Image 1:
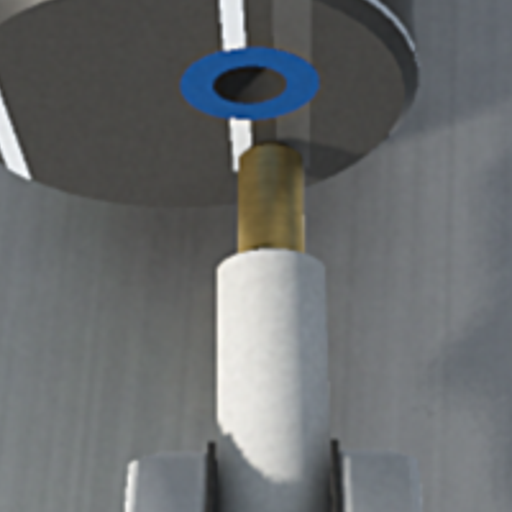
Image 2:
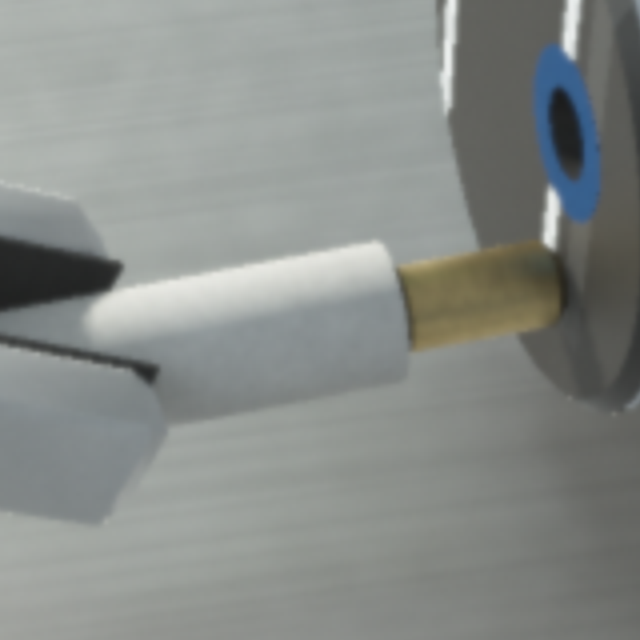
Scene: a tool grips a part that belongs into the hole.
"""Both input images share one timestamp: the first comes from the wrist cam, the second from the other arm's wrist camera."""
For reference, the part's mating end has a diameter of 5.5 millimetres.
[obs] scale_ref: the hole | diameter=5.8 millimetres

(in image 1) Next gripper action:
Move the part 1.4 mm to the left and 10.6 mm toward the viewer. Then slide it straight in.
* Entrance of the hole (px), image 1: (249, 84)
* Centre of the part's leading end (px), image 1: (270, 151)
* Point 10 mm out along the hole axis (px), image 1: (253, 200)
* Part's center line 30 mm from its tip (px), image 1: (274, 496)
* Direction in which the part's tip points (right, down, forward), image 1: [-0.01, -0.94, 0.33]
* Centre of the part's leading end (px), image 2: (558, 280)
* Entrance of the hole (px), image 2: (566, 133)
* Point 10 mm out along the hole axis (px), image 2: (407, 164)
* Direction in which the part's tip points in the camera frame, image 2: [0.97, -0.19, 0.13]
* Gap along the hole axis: 0.2 mm
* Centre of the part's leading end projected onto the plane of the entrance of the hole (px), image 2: (561, 279)
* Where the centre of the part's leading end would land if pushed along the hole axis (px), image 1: (269, 149)
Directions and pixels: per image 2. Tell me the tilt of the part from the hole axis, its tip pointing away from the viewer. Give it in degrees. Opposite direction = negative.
-1
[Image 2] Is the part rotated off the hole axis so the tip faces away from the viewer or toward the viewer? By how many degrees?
Toward, 1 deg
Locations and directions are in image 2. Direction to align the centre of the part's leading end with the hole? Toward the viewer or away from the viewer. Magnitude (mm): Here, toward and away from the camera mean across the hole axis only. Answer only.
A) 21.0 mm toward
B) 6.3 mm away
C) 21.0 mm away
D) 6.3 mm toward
D
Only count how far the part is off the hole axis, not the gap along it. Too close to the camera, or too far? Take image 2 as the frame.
Too far.
